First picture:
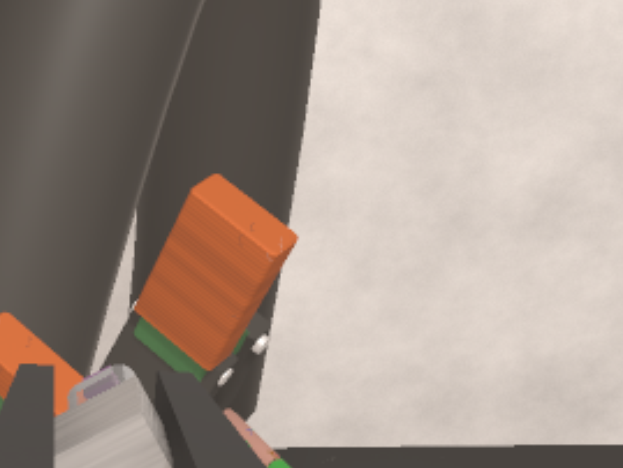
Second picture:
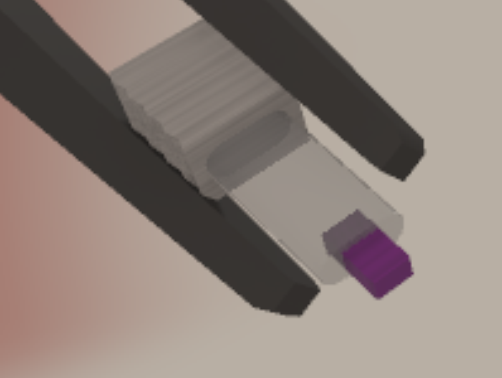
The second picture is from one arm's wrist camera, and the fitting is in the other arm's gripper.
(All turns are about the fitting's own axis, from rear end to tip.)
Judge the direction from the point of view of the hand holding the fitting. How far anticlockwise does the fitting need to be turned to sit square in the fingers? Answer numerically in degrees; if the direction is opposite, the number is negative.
-32

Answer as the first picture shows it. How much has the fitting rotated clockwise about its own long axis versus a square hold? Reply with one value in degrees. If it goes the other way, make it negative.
-32

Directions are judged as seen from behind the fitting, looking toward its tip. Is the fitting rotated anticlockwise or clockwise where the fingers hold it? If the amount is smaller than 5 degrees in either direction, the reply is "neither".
anticlockwise

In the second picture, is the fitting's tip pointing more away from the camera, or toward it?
toward

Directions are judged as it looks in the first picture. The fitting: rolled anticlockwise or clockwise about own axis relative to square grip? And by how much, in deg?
32 degrees anticlockwise
